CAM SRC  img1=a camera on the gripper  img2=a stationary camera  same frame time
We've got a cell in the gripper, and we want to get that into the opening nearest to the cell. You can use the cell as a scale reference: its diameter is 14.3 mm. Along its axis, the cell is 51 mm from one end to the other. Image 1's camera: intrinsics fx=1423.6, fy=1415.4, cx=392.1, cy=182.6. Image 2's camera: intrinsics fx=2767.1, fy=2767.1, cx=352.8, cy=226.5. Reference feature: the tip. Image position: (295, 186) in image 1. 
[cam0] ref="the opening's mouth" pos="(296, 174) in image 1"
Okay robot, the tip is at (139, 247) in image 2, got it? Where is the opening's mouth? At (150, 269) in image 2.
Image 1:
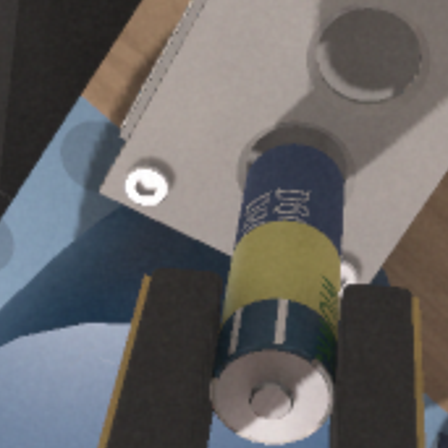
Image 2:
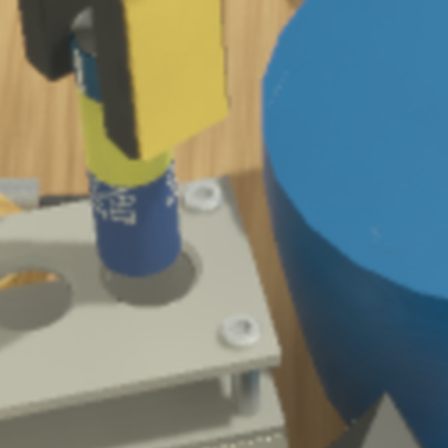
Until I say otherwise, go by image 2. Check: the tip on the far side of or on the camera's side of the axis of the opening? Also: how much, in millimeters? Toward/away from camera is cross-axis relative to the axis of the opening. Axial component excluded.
camera's side, 0.8 mm
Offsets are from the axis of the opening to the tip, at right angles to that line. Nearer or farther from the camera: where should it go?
farther
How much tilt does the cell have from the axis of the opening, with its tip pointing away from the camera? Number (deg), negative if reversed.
0.0
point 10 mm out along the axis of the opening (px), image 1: (292, 207)
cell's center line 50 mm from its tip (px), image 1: (272, 396)
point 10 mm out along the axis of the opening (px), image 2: (146, 229)
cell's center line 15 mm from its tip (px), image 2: (132, 186)
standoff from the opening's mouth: 6.7 mm
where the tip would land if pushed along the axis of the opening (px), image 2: (142, 274)
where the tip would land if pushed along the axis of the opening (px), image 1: (297, 164)
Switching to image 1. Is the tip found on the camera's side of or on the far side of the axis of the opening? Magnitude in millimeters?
camera's side, 1.7 mm
